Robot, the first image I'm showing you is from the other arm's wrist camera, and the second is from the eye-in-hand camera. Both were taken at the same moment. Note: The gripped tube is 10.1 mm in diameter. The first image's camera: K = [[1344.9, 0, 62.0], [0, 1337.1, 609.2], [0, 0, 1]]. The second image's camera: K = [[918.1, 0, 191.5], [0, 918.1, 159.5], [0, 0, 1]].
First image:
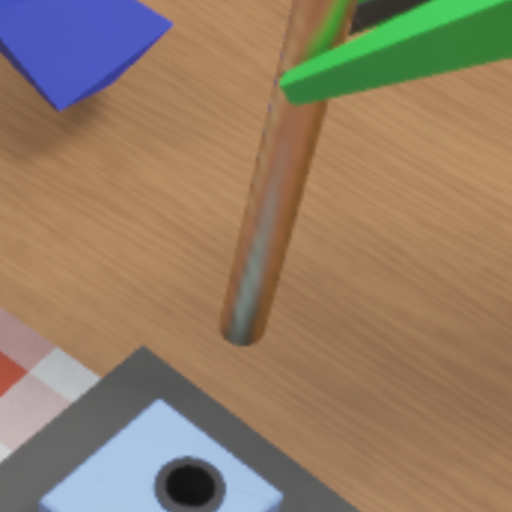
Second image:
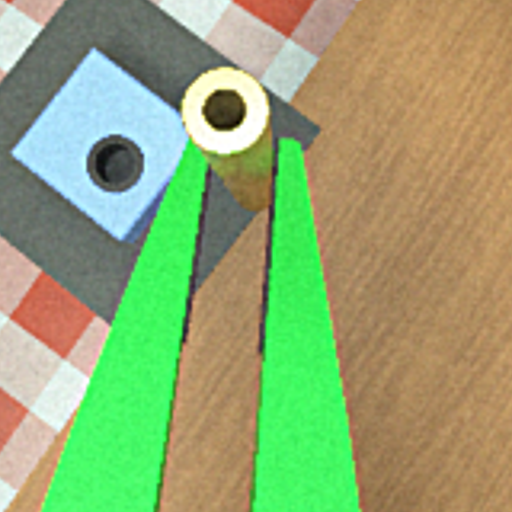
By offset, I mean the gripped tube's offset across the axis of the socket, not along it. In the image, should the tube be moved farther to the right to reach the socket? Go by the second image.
No
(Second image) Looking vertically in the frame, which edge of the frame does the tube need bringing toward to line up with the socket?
The top edge
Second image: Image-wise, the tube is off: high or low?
Low
